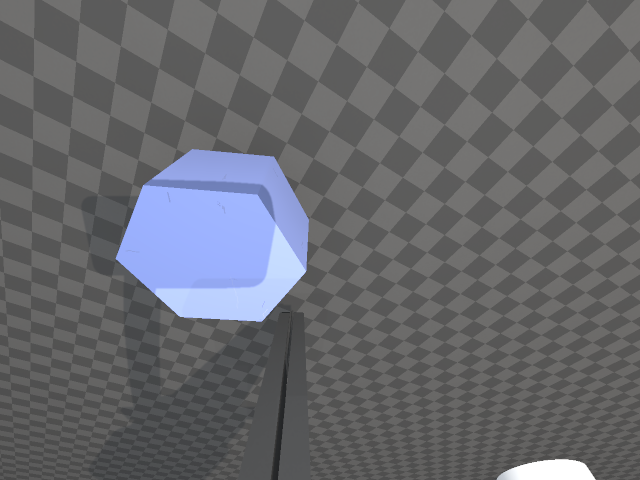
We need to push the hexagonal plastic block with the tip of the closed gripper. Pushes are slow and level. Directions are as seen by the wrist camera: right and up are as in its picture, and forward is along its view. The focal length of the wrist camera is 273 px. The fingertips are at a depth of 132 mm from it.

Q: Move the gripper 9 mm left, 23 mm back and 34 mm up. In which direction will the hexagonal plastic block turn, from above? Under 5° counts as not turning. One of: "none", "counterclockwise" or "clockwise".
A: counterclockwise
